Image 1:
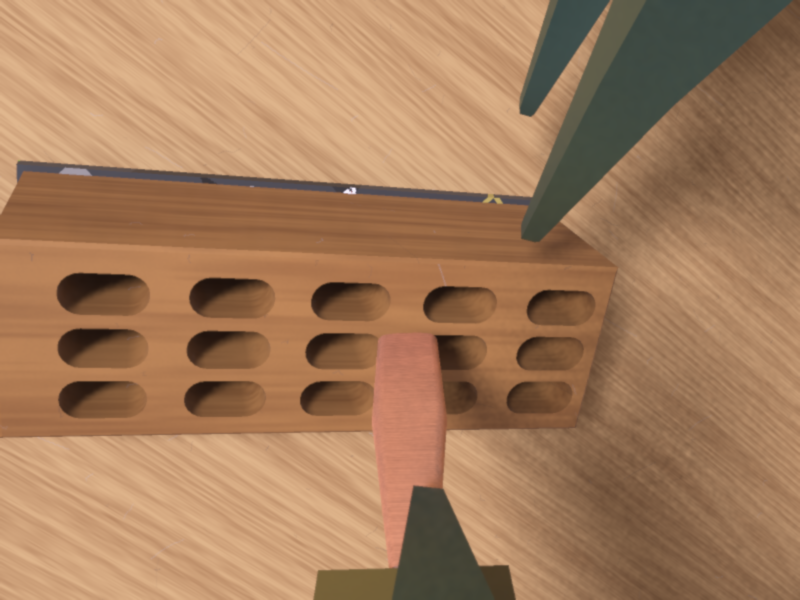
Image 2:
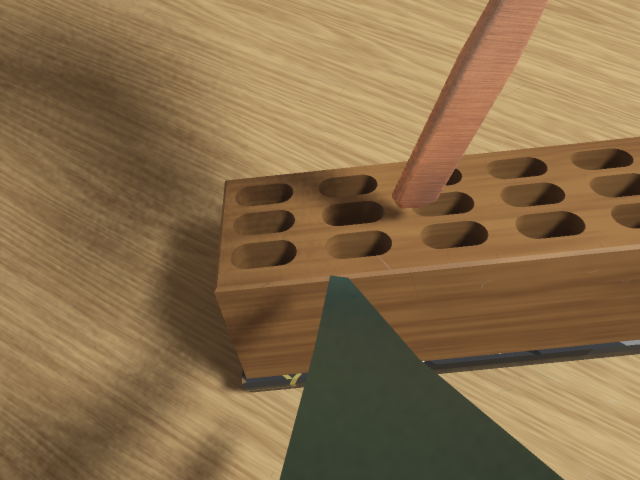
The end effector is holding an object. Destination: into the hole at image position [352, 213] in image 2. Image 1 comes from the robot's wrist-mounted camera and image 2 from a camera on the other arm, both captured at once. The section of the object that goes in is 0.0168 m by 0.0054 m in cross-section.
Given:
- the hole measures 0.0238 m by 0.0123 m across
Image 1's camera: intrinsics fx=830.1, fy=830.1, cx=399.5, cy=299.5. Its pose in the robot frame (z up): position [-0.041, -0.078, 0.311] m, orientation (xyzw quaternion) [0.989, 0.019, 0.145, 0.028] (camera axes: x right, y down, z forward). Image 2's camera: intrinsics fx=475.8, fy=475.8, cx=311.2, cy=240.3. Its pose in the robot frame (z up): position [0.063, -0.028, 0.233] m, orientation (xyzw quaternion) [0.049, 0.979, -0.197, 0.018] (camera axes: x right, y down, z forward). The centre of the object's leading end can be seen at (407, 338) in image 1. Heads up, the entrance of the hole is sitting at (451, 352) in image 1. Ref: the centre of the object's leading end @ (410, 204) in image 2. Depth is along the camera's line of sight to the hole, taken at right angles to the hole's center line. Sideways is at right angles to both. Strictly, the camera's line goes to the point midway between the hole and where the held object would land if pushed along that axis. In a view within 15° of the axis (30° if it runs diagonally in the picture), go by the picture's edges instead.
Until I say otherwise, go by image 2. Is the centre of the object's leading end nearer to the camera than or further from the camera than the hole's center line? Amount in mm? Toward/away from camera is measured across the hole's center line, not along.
nearer, 6.8 mm
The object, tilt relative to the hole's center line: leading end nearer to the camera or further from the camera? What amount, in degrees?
further, 4 degrees
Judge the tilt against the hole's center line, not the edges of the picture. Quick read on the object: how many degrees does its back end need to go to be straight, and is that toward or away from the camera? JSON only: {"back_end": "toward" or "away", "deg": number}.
{"back_end": "away", "deg": 4}
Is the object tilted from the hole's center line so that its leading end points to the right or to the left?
left
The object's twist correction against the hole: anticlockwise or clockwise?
The twist correction is clockwise.
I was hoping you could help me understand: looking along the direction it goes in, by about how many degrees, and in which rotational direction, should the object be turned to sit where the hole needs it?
9° clockwise
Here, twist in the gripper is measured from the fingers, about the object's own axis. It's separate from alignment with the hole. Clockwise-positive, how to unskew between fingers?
+9°
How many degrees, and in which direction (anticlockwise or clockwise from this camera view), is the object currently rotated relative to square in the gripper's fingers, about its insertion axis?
9°, anticlockwise
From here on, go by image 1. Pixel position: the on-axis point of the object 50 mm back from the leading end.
(409, 409)
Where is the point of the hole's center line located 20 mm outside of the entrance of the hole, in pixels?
(472, 385)
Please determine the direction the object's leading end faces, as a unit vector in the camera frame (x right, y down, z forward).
[0.00, -0.29, 0.96]
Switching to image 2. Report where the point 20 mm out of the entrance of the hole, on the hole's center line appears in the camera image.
(351, 171)
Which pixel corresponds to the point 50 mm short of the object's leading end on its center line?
(477, 79)
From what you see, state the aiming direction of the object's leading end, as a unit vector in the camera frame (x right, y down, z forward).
[-0.19, 0.60, 0.77]
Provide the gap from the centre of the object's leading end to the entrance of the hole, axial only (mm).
11.2 mm
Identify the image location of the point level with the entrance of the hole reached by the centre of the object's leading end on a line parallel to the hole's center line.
(408, 227)
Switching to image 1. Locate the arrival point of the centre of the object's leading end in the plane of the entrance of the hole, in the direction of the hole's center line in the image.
(397, 321)
